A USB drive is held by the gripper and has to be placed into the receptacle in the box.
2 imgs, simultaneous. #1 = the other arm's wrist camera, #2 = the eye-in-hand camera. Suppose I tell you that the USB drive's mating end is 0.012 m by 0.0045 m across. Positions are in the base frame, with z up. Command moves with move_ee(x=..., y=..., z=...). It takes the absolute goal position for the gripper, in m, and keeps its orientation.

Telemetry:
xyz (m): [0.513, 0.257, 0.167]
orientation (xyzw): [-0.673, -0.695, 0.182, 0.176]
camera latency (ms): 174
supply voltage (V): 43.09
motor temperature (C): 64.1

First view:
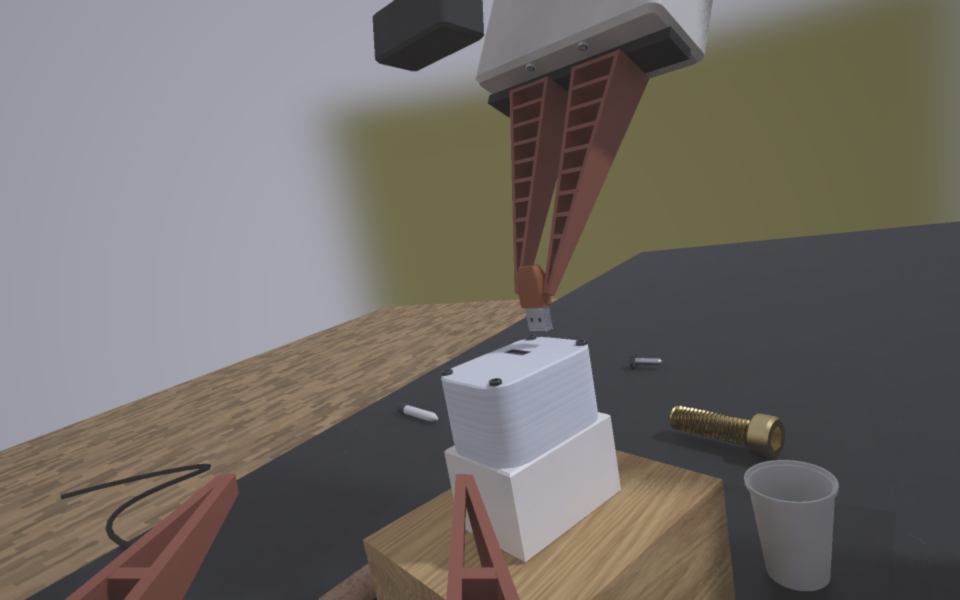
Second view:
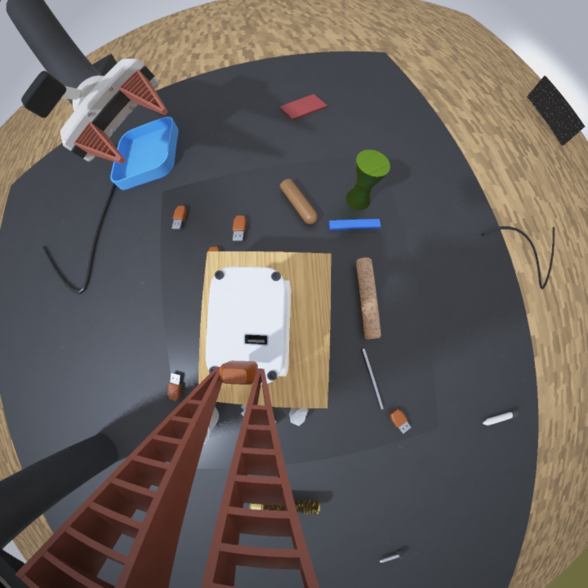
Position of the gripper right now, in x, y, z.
[0.513, 0.257, 0.167]
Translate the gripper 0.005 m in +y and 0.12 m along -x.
move_ee(x=0.393, y=0.262, z=0.167)
